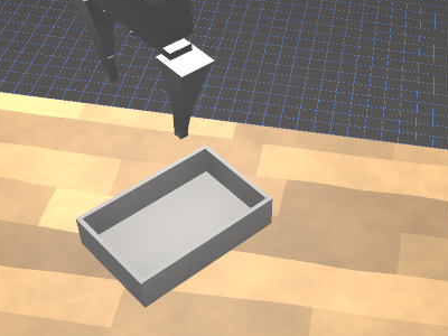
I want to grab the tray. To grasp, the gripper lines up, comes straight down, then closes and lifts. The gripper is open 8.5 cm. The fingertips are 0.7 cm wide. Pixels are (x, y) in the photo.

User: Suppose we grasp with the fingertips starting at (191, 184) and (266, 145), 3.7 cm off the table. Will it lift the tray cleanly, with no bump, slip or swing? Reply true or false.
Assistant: false
